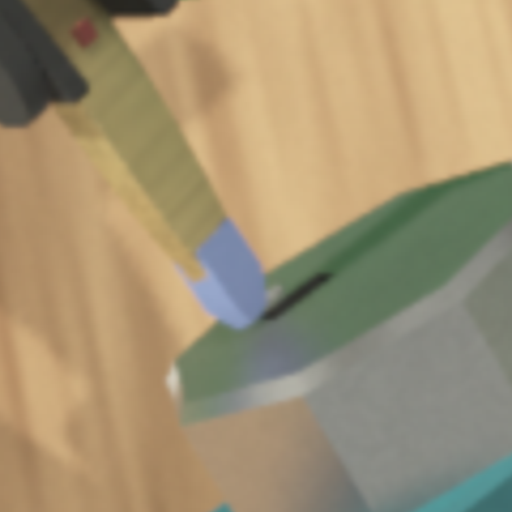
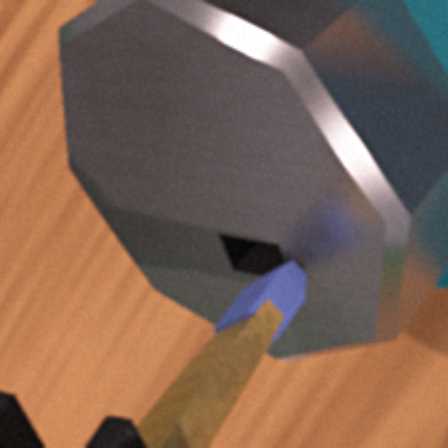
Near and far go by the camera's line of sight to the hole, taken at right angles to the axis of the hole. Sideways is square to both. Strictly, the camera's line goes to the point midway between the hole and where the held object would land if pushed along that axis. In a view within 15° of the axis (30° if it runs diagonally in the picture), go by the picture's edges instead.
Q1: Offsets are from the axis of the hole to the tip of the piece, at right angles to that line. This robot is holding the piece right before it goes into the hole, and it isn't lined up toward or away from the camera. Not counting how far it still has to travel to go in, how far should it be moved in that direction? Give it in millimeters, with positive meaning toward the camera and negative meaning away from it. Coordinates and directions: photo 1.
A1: -1.5 mm

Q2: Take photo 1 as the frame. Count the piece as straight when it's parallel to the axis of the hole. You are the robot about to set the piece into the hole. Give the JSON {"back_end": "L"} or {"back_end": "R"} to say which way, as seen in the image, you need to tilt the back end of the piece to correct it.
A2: {"back_end": "R"}

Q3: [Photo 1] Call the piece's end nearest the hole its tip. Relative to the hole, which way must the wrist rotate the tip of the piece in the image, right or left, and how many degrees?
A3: Left, 2.6 degrees

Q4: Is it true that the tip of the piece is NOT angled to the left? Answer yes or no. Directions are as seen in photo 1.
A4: yes

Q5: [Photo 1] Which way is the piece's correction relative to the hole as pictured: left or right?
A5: Right

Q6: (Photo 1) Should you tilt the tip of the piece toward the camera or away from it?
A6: away

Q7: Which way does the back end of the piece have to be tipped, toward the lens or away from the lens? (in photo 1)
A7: Toward the lens

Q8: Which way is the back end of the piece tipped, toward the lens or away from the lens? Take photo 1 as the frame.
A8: Away from the lens
